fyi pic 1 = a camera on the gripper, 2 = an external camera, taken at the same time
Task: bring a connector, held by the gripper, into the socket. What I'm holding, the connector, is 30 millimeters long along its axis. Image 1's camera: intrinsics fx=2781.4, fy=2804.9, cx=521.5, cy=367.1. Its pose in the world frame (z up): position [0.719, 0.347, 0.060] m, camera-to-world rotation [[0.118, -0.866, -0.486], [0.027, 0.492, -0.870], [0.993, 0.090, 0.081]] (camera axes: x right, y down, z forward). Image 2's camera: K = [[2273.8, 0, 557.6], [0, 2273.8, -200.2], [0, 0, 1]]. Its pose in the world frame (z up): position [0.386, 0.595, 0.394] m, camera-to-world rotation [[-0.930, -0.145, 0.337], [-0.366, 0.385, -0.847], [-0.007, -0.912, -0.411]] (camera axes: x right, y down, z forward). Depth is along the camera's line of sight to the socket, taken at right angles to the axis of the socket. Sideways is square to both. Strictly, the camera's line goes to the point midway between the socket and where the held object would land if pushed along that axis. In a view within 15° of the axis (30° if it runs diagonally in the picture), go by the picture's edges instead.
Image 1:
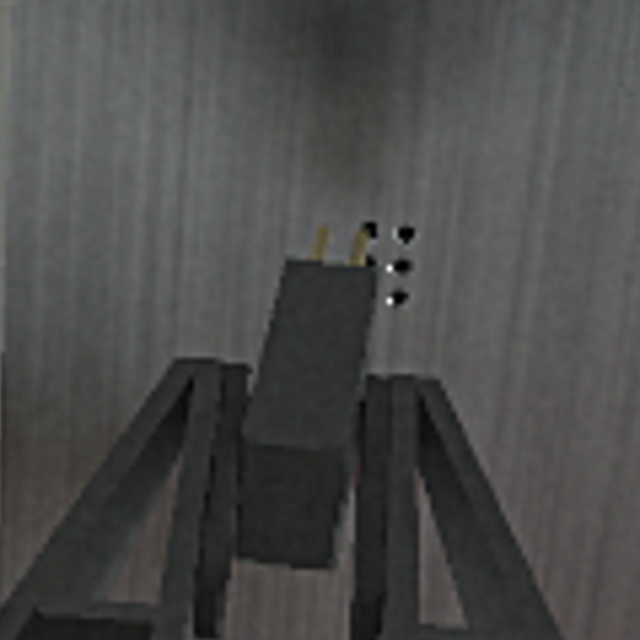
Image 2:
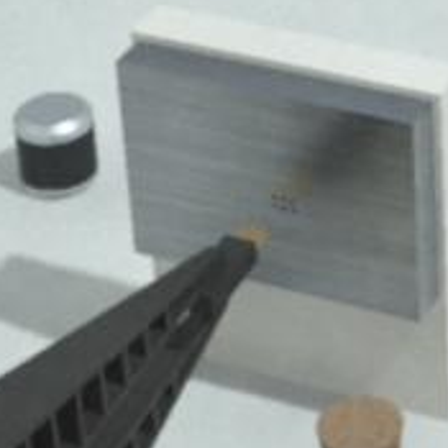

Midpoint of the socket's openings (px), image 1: [384, 266]
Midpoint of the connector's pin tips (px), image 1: [339, 267]
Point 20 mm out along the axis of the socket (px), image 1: [379, 412]
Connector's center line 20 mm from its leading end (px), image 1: [307, 418]
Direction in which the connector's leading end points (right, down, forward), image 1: [0.04, -0.48, 0.87]
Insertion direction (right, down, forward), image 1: [-0.03, -0.49, 0.87]
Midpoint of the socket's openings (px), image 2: [283, 204]
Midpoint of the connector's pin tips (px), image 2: [256, 229]
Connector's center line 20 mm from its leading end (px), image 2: [217, 278]
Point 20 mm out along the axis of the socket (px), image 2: [245, 248]
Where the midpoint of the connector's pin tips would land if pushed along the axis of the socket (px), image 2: [271, 212]
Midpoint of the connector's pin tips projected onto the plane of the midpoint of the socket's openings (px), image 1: [343, 214]
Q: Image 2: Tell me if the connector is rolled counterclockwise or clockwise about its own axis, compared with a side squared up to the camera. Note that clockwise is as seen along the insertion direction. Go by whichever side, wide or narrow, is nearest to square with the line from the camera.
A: Counterclockwise
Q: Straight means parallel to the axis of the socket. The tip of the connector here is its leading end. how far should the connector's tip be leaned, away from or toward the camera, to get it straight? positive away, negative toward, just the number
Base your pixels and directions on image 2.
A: +3.1°
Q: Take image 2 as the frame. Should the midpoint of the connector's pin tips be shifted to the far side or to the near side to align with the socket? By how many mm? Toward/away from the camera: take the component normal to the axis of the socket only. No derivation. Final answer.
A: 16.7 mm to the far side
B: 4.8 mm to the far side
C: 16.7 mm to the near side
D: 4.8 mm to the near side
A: D
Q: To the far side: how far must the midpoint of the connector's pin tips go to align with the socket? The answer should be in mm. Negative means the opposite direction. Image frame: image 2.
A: -4.8
